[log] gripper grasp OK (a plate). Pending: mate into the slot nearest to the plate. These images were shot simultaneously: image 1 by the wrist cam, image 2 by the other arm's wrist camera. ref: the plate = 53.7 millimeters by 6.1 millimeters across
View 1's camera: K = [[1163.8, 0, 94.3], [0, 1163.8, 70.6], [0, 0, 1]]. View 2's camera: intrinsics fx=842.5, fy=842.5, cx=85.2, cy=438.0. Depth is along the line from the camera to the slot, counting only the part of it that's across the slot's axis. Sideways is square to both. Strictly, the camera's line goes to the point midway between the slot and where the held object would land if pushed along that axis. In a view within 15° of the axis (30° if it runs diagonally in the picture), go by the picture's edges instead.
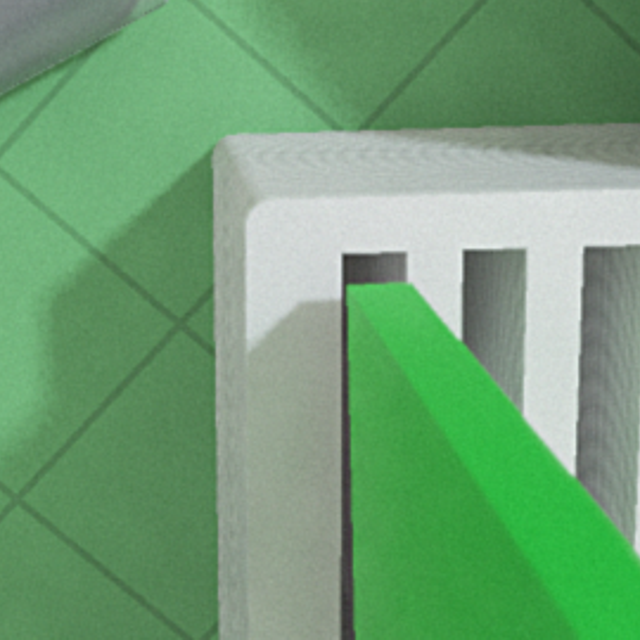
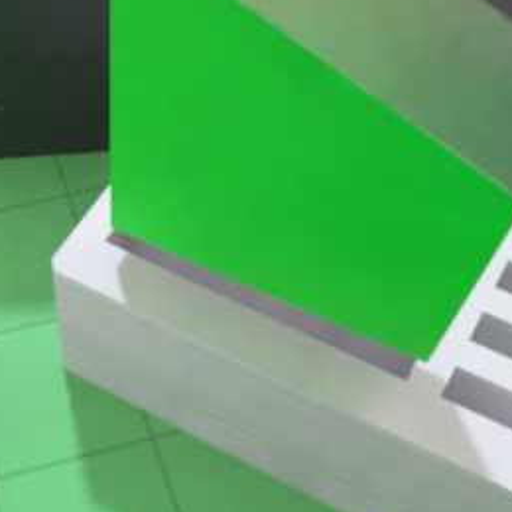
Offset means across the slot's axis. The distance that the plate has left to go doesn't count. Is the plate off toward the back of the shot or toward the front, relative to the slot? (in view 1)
Toward the back
